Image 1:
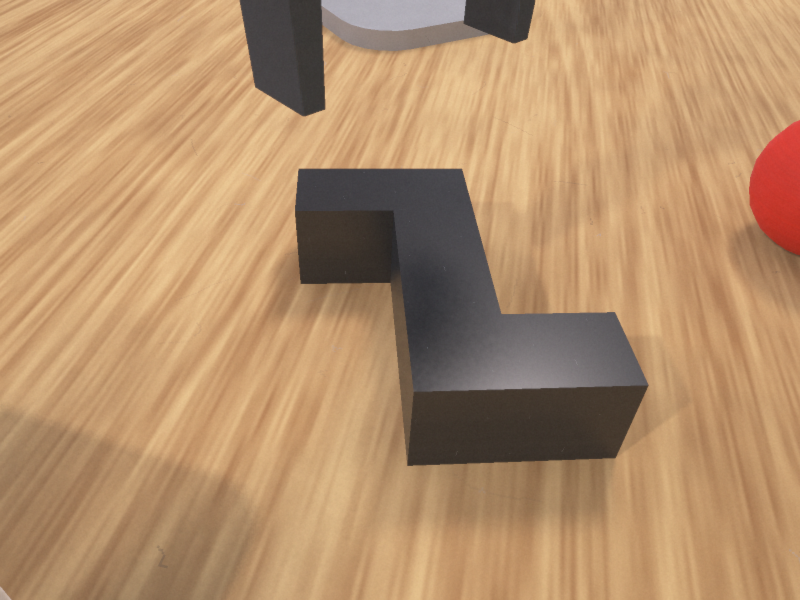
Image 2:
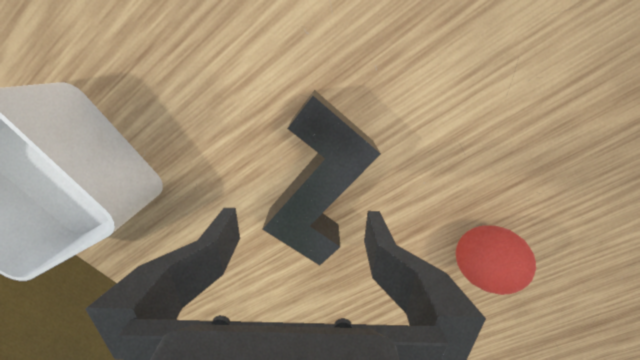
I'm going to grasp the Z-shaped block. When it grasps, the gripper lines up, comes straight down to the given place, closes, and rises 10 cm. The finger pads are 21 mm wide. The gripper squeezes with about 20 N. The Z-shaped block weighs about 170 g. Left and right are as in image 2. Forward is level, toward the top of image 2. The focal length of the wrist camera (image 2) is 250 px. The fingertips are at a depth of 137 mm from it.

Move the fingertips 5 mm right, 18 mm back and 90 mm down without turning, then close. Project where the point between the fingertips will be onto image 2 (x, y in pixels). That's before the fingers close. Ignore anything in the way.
(315, 182)

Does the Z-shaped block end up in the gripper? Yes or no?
Yes
